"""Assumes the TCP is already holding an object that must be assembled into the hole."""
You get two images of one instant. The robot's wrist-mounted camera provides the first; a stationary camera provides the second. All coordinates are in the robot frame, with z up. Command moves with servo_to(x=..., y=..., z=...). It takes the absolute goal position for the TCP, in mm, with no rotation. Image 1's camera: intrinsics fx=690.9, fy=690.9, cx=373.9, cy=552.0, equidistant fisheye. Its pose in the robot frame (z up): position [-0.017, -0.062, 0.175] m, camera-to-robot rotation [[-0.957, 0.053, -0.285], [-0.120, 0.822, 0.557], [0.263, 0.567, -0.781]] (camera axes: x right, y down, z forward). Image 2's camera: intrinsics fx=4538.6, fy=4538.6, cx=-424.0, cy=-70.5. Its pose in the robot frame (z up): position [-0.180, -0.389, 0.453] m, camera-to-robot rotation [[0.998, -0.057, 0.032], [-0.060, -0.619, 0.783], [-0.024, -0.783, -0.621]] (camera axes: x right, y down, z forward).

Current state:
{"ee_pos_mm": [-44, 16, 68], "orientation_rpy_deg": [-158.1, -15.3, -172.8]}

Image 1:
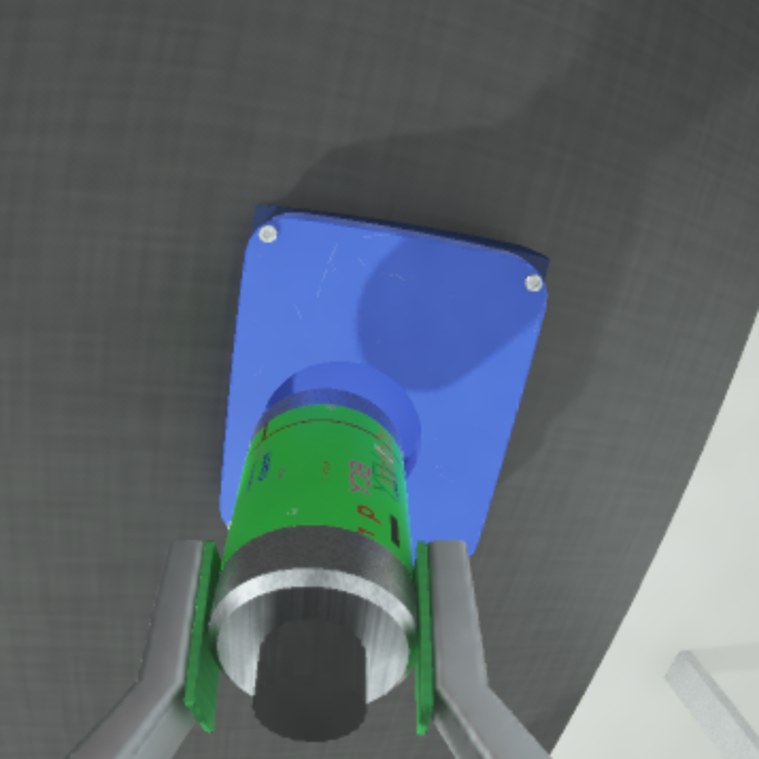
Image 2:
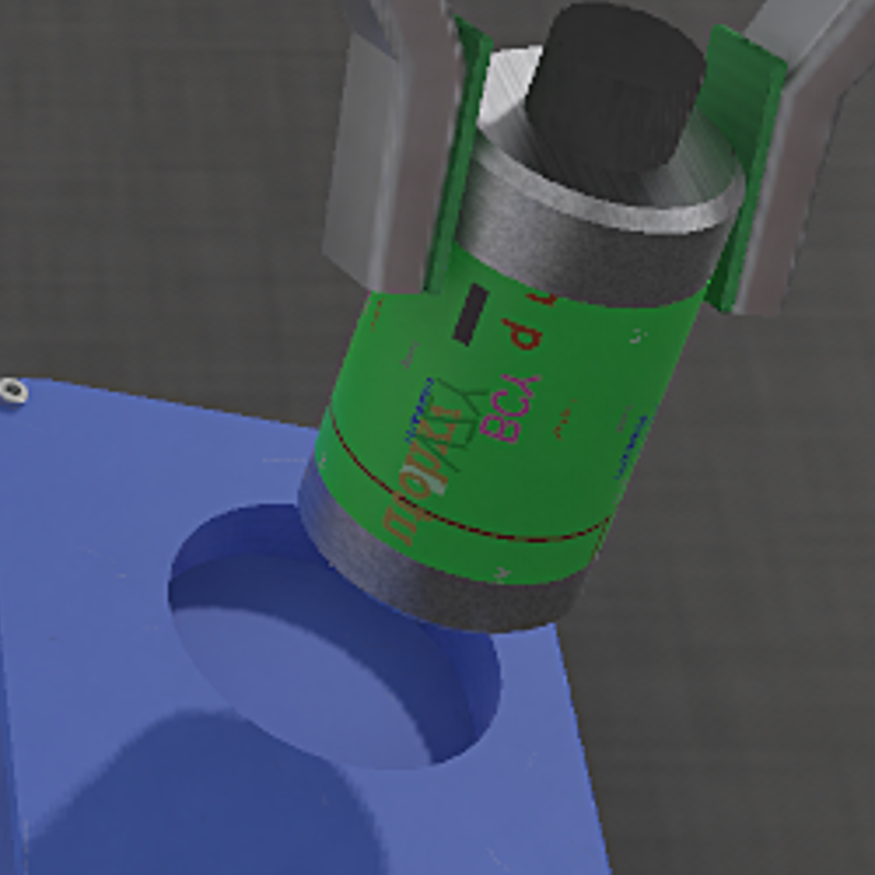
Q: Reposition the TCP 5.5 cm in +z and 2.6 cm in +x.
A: servo_to(x=-18, y=16, z=123)
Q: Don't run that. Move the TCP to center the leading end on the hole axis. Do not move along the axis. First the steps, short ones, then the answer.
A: Now at [-44, 16, 68]
Move by [-3, 7, 1]
x: -44 - 3 = -47
y: 16 + 7 = 23
z: 68 + 1 = 69
Final answer: servo_to(x=-47, y=23, z=69)
